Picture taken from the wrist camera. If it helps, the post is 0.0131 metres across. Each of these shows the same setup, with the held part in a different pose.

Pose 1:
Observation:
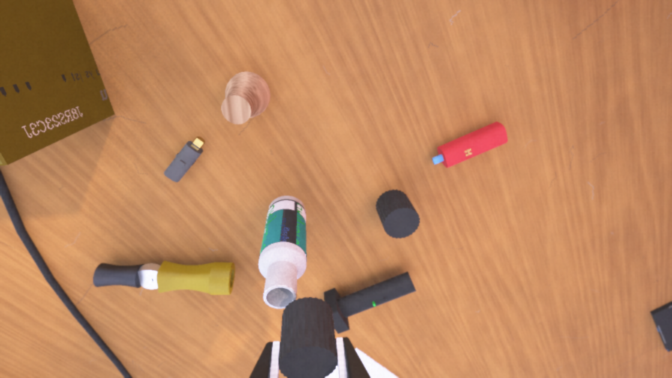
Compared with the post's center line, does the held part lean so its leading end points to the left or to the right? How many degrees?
0°
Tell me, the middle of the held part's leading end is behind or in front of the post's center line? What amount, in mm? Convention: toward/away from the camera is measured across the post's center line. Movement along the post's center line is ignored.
5.0 mm behind
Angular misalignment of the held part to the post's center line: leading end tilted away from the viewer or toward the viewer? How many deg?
0°

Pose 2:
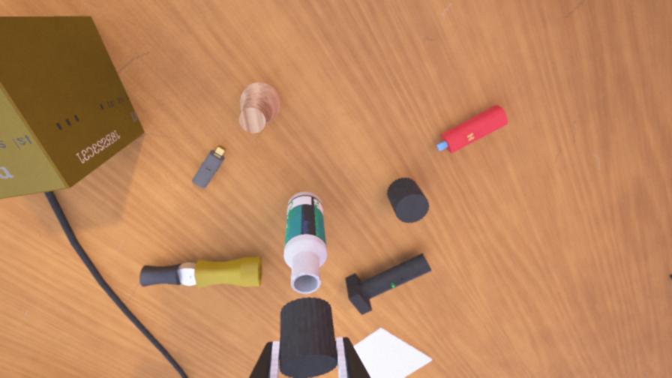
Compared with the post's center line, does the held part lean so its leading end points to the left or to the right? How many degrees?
2° left
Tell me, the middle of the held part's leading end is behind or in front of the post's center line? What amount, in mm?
3.5 mm in front
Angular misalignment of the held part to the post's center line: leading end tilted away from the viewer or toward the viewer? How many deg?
11° toward
